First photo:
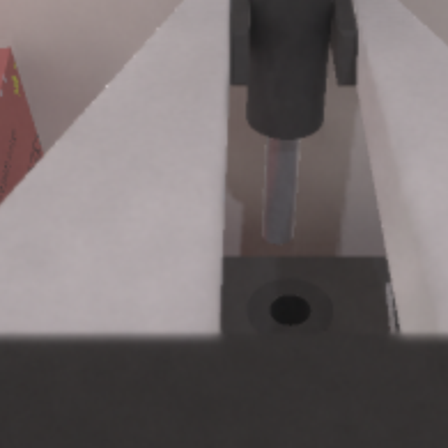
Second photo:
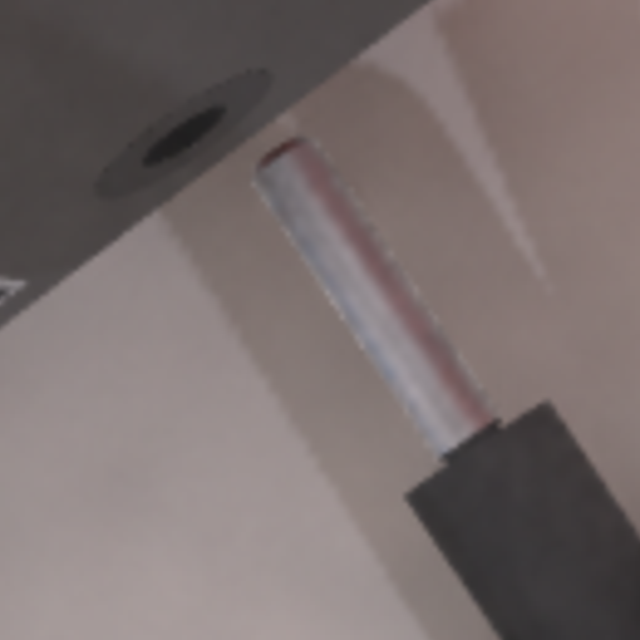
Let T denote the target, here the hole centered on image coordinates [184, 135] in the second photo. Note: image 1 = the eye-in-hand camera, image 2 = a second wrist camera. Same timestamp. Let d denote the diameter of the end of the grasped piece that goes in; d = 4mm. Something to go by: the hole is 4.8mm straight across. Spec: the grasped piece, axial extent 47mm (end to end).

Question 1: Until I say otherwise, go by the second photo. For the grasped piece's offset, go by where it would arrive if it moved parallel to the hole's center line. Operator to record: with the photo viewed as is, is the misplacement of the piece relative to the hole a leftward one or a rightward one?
Rightward
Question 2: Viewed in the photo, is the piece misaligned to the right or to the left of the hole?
Right
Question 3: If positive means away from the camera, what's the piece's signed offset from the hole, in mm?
+10.8 mm
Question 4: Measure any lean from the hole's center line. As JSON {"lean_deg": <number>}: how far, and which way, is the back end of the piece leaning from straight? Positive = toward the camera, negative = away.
{"lean_deg": -3.8}
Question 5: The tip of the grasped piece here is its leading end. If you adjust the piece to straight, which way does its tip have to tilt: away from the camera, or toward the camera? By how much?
Away from the camera, 3.8 degrees
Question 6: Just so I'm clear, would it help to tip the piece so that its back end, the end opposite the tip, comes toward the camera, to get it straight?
Yes
